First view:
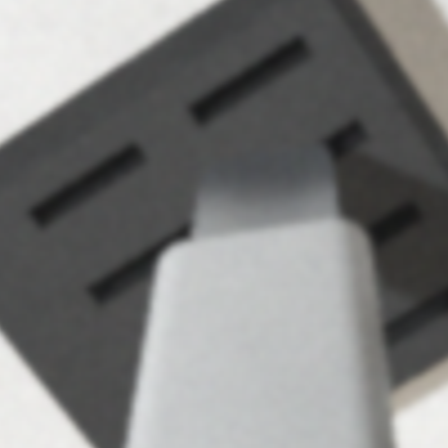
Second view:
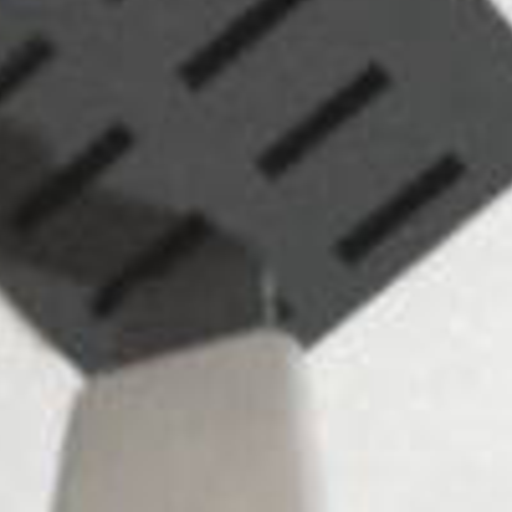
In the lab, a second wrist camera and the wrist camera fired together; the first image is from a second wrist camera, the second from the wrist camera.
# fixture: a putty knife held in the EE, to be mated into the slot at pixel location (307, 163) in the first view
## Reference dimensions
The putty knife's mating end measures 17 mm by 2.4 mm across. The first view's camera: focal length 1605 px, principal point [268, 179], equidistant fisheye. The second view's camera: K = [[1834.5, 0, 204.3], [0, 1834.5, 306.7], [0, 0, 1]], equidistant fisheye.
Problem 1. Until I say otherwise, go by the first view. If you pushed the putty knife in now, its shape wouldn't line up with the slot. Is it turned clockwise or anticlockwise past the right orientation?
It's turned clockwise past it.
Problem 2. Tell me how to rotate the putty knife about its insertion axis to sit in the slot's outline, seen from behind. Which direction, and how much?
Counterclockwise, 23.8 degrees
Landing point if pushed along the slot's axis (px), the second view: [195, 270]
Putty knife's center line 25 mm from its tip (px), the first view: [266, 223]
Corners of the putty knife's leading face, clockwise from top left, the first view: [211, 161], [323, 142], [324, 151], [212, 169]
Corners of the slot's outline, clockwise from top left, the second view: [81, 304], [198, 206], [218, 228], [101, 325]
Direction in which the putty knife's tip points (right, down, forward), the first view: [0.00, -0.33, 0.94]
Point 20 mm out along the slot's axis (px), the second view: [143, 325]
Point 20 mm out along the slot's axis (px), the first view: [310, 217]
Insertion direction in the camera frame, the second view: [0.01, -0.33, 0.94]
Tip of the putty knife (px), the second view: [195, 270]
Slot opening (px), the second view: [149, 266]
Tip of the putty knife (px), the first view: [267, 156]
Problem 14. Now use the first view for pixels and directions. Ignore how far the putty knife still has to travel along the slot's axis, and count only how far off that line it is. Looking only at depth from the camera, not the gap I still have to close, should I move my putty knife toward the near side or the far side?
Toward the far side.
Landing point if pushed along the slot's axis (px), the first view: [267, 155]
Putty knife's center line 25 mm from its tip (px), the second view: [192, 346]
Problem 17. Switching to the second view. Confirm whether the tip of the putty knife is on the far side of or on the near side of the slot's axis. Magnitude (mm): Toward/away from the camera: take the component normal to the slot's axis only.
0.1 mm to the far side
